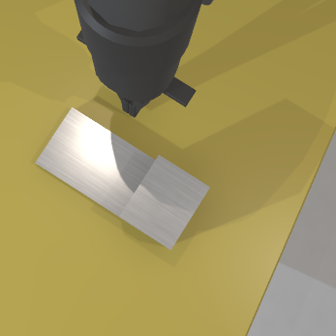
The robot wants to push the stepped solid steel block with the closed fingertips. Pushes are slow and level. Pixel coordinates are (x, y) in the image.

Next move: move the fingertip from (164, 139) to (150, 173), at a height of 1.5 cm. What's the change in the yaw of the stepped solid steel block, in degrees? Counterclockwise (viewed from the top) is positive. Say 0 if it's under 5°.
0
